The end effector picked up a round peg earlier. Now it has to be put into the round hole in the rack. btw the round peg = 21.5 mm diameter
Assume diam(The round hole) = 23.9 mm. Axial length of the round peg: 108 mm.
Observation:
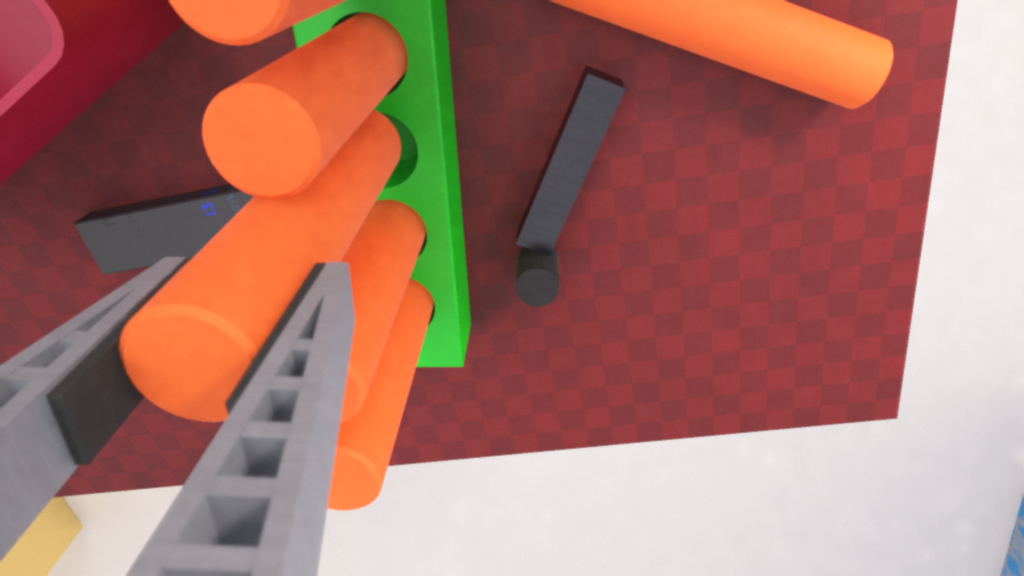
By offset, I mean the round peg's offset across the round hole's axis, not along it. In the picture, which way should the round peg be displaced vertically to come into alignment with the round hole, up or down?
Down

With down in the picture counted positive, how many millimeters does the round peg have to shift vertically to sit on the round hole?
5.8 mm

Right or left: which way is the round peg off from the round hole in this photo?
It's off to the left.

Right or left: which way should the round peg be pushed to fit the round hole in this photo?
It should be pushed to the right.

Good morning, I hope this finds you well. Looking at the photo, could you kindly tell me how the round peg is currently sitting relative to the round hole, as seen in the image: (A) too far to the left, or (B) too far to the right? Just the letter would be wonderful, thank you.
A
